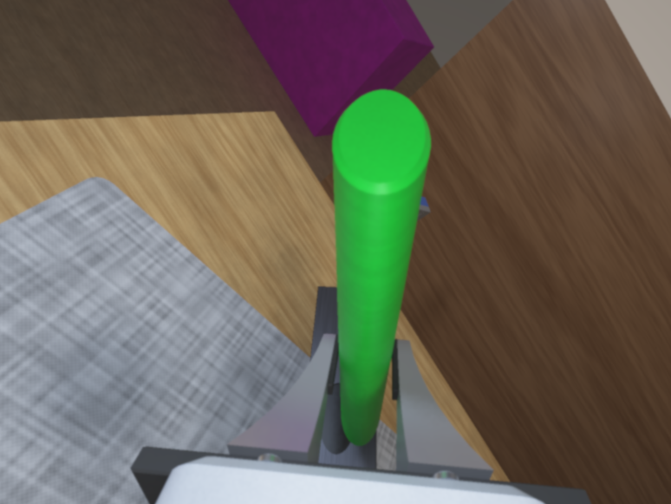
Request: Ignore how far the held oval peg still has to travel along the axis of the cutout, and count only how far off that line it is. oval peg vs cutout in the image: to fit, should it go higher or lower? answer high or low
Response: high

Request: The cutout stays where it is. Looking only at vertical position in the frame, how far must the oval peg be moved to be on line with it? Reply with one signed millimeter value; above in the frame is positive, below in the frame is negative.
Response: +2.1 mm

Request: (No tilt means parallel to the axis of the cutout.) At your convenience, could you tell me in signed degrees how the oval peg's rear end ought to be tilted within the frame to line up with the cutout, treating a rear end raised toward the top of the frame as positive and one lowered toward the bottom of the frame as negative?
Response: -6.3°

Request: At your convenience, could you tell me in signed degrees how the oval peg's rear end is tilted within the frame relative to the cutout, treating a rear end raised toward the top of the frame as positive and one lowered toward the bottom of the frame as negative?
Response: +6.3°

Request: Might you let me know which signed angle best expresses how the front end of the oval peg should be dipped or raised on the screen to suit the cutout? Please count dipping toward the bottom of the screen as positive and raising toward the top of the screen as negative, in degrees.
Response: -6.3°

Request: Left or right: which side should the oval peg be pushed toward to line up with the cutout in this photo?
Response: left

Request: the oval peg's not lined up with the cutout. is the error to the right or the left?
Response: to the right

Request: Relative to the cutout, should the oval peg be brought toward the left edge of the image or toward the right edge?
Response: It should be brought toward the left edge.

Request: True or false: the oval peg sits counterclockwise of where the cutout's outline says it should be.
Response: False.

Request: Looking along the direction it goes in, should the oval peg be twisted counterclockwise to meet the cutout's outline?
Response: Yes.

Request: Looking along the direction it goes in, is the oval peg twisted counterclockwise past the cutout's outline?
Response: No.
